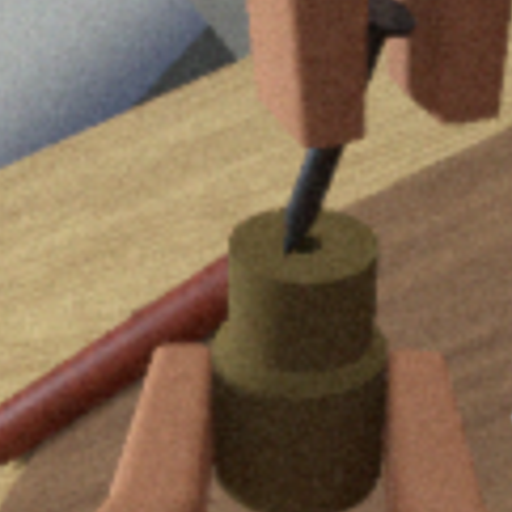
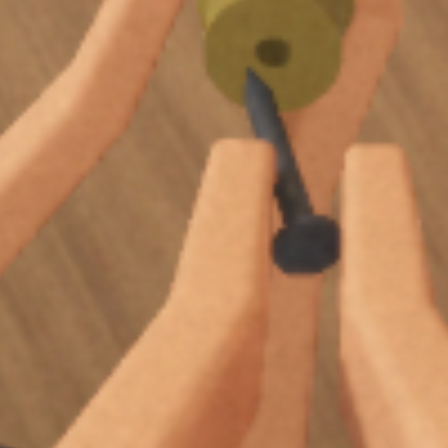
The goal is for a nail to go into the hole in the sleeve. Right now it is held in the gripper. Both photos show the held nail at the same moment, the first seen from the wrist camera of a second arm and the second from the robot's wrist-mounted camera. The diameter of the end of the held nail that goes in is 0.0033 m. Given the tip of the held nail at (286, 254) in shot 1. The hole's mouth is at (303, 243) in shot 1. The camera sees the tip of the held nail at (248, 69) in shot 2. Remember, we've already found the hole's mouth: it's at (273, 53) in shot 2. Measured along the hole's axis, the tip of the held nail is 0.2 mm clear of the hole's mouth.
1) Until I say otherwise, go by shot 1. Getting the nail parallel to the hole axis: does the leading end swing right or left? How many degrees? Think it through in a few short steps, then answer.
Leading end at (286, 254)
20 mm back along its center line: (351, 83)
If it were straight, that would be at (290, 68)
The difference has a component of 60.8 px right
At about 10.82 px/mm, that's 60.8 / 10.82 = 5.6 mm
Its tail end leans asin(5.6 / 20) = 16° that way, so its leading end points left
Final answer: Right, 16°
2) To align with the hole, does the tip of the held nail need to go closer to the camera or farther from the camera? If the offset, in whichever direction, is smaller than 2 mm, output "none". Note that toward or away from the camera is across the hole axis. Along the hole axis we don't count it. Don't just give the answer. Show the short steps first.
Shot 1: leading end at (286, 254), hole at (303, 243)
Shot 2: leading end at (248, 69), hole at (273, 53)
Let g be the gap along the axis, d the offset away from shot 1's camera, and s the offset to the right in shot 1
s ≈ -1.7 mm
In shot 1 it looks -1.2 mm out along the axis: 0.86 g + 0.51 d = -1.2
In shot 2 it looks 1.8 mm out along the axis: 0.49 g - 0.82 d + 0.3 s = 1.8
Solving: g = 0.2 mm, d = -2.7 mm
Final answer: Farther
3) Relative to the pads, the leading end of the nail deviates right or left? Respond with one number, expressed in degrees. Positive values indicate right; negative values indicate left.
-15
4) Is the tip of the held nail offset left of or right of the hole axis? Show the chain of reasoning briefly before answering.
Leading end at (286, 254), hole at (303, 243)
Gap along the axis ≈ 0.2 mm
Pushed straight in, it lands at (286, 256)
Its miss has a component of 17.2 px left
Scale that way ≈ 10.1 px/mm
Offset = 17.2 / 10.1 = 1.7 mm
Final answer: Left
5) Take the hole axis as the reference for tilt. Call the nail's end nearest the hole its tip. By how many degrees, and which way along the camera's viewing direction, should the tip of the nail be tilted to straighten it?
3° toward the camera
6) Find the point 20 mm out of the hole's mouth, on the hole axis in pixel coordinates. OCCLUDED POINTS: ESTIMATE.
(309, 59)
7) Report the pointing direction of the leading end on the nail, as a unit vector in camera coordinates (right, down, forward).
[-0.31, 0.81, 0.50]
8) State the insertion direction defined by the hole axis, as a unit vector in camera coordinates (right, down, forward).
[-0.03, 0.88, 0.48]
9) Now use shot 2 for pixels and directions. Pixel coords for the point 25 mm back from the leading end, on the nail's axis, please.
(302, 227)
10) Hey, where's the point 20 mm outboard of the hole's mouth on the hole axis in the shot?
(268, 154)
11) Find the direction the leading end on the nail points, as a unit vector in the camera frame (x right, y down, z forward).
[-0.27, -0.59, 0.76]
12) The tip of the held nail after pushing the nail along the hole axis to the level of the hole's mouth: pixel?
(249, 68)
